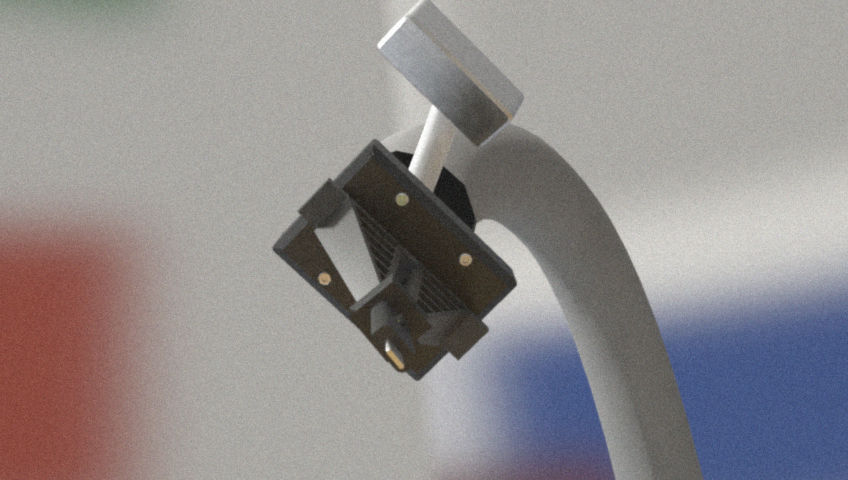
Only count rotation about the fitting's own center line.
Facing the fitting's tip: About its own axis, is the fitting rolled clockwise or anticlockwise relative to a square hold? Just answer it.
clockwise
